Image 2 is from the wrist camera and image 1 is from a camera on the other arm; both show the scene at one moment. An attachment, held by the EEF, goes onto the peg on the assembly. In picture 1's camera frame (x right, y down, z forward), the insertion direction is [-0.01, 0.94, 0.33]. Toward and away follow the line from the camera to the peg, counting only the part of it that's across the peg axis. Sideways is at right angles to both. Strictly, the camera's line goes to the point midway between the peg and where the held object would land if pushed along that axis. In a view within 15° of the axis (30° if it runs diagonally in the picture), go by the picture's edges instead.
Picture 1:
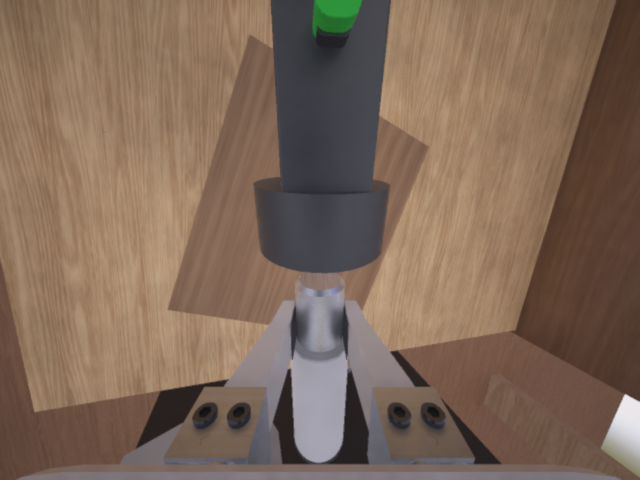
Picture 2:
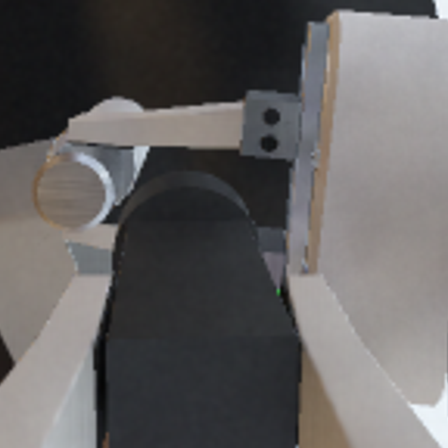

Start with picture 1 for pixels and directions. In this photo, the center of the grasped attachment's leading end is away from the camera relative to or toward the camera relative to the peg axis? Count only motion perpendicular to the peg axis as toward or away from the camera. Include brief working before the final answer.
Picture 1: leading end at (320, 242), peg at (319, 278)
Picture 2: leading end at (185, 236), peg at (71, 194)
Let g be the gap along the axis, d the offset away from picture 1's camera, and s the offset to the right in picture 1
s ≈ 0.2 mm
In picture 1 it looks 9.9 mm out along the axis: 0.87 g + 0.49 d = 9.9
In picture 2 it looks 28.4 mm across the axis (right is positive): -0.85 d - 0.53 s = 28.4
Solving: g = 30.3 mm, d = -33.5 mm
Answer: toward
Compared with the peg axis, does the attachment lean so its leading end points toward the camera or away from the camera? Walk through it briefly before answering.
If it were straight, the attachment would be seen about 70° from end-on
It's seen about 67° from end-on
Its rear end leans 70 - 67 = 3° toward the camera, so its leading end points away from the camera
Answer: away
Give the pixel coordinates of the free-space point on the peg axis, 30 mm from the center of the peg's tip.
(320, 216)
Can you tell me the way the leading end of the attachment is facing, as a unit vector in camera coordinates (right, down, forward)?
[-0.01, 0.92, 0.38]
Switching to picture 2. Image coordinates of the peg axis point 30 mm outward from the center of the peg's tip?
(47, 225)
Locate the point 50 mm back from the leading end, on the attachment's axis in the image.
(195, 328)
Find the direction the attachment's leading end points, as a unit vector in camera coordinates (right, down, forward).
[-0.07, -0.12, 0.99]
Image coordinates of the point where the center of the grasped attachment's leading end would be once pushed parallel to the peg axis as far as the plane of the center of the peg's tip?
(187, 203)
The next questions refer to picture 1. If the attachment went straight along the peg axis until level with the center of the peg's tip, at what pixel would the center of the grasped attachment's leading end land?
(320, 330)
